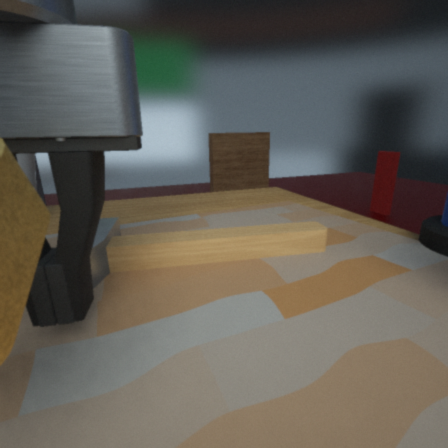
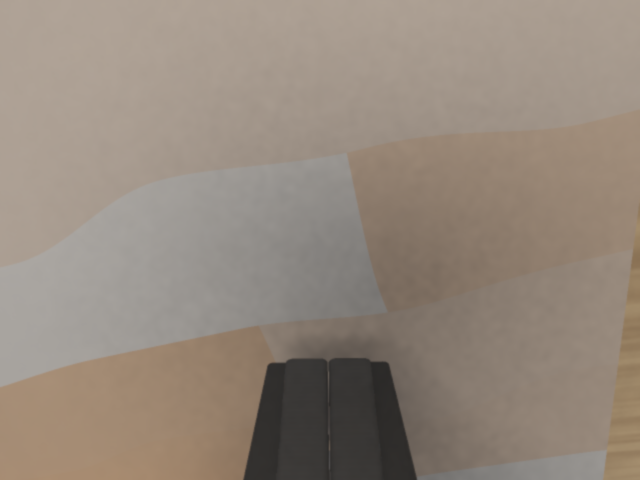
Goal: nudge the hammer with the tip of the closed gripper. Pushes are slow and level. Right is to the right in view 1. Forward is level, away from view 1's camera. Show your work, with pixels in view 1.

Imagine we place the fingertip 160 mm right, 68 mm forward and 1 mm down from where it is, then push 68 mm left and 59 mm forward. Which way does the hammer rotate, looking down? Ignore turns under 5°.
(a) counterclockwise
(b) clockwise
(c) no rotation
Center of mass: [107, 249]
Path: [320, 255] to [230, 231]
Looking along the push, its line passes 99 mm right of the center of mass.
Pushing on the right turns it counterclockwise.
Answer: a
